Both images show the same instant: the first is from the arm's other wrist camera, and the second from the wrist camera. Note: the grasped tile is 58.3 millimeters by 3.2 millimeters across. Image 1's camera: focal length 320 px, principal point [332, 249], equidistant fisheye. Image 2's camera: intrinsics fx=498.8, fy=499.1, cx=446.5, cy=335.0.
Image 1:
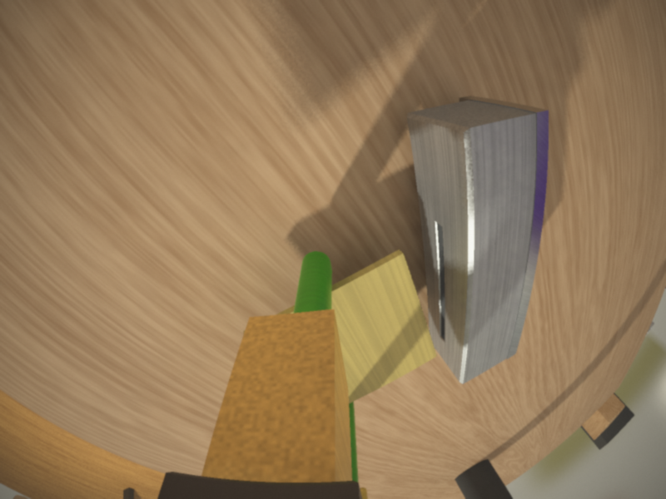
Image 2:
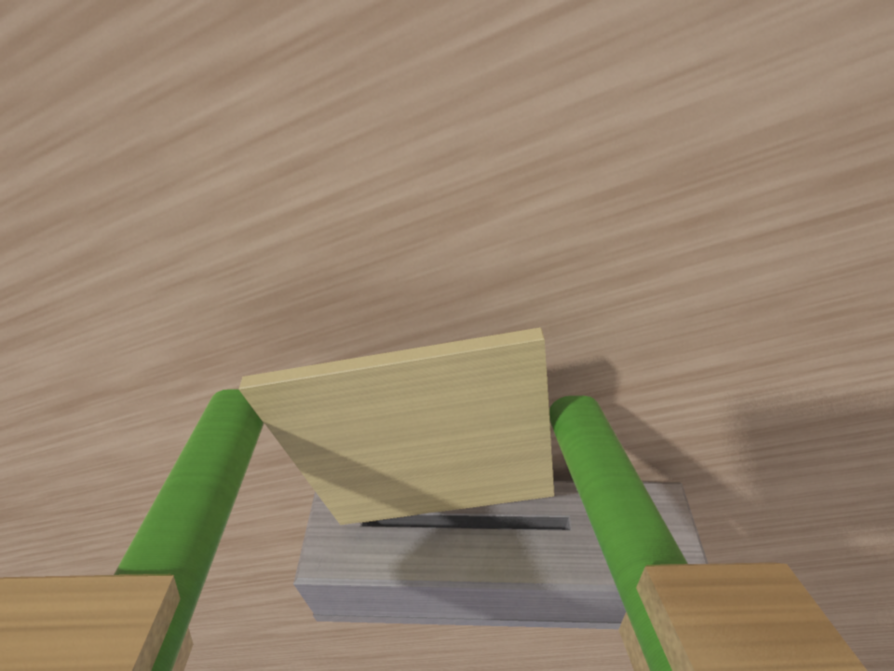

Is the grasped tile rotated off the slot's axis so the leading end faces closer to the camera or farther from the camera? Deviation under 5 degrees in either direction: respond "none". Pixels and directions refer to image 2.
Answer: none
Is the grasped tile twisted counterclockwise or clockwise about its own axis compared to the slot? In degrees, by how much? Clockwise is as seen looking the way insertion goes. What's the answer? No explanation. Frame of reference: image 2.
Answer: 4.8 degrees counterclockwise
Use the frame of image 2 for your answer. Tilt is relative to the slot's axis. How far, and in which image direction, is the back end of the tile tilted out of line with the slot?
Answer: 8.6° to the left
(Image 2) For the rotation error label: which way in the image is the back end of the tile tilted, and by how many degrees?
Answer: Left, 8.6°
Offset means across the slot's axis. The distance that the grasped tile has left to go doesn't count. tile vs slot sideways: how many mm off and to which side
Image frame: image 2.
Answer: 5.4 mm, left
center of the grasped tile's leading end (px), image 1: [421, 310]
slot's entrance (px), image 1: [441, 290]
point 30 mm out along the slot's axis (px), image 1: [370, 321]
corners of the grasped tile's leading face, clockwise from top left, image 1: [399, 249], [403, 253], [437, 356], [433, 351]
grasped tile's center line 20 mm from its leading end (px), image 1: [376, 335]
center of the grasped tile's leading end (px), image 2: [445, 505]
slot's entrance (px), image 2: [465, 521]
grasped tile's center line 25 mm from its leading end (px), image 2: [425, 456]
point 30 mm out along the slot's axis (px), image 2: [465, 466]
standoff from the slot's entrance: 9.4 mm
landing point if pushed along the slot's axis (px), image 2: [446, 521]
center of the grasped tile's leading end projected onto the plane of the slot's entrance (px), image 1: [442, 301]
